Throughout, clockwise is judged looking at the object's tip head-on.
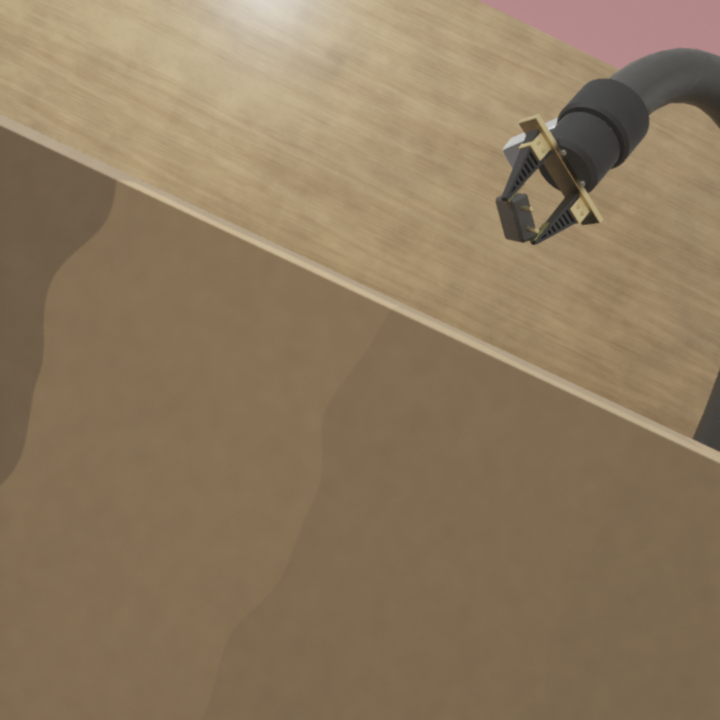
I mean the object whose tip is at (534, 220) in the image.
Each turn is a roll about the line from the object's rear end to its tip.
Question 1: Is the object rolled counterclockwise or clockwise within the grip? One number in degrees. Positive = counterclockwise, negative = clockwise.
-19
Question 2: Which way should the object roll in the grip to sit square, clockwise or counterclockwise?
counterclockwise
